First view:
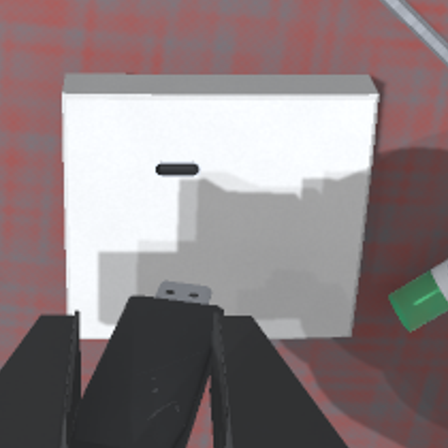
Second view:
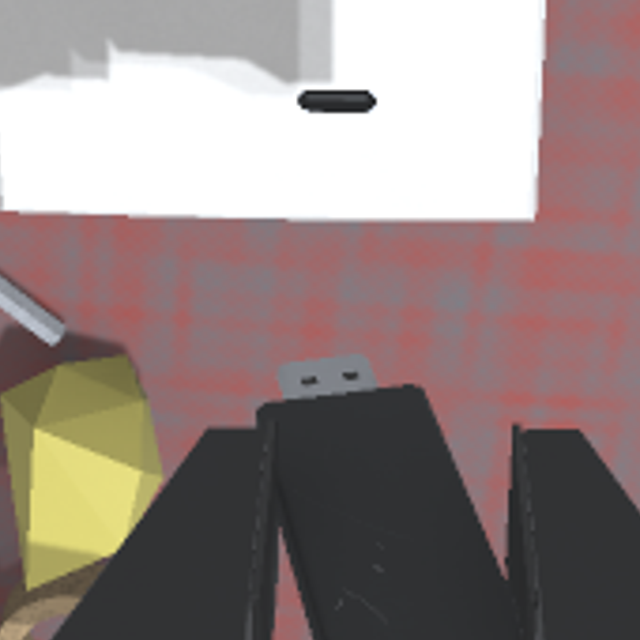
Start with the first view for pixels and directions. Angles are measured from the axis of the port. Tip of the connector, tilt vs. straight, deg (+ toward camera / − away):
-2°

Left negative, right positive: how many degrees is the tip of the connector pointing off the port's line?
13°

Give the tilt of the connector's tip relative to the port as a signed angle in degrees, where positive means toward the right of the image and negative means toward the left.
+13°

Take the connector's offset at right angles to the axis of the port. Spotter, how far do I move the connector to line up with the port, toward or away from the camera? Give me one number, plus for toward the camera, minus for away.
-2.8 mm

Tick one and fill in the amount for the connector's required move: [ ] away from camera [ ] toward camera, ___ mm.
Away from camera, 2.8 mm

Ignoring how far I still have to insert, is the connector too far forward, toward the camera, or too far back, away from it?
It's too far forward.
